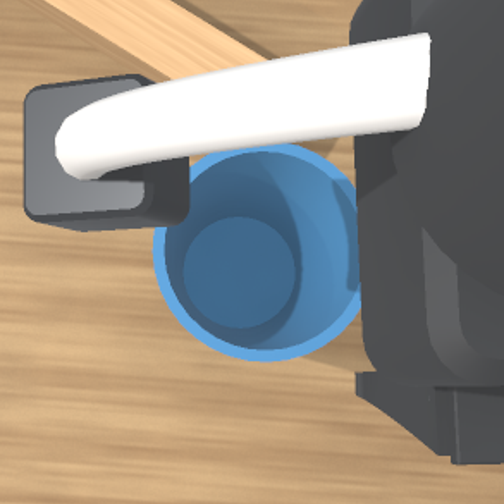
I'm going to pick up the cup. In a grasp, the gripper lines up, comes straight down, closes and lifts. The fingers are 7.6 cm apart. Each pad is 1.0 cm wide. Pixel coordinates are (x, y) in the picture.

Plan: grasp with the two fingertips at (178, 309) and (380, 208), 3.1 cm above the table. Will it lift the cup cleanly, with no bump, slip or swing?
No.
